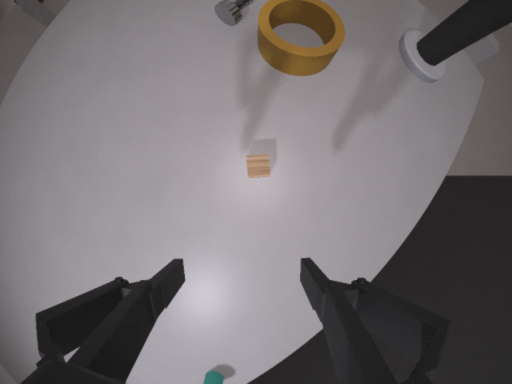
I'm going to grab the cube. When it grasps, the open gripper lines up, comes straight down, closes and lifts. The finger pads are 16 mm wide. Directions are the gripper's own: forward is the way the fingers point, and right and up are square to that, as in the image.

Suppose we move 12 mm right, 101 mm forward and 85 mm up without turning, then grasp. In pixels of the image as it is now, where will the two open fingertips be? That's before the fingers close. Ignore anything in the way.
(220, 156) and (292, 155)

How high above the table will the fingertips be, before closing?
13 mm

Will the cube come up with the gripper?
Yes

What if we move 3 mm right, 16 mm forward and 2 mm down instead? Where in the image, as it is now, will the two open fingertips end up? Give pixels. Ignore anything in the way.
(194, 265) and (300, 264)

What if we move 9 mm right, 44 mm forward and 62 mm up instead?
(207, 177) and (301, 175)

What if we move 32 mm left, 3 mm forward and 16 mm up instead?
(141, 243) and (251, 246)

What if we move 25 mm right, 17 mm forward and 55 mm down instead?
(228, 322) and (322, 318)

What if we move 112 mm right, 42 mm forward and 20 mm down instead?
(329, 269) and (399, 259)

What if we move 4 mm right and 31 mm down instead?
(194, 308) and (304, 307)

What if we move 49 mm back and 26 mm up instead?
(146, 256) and (324, 256)
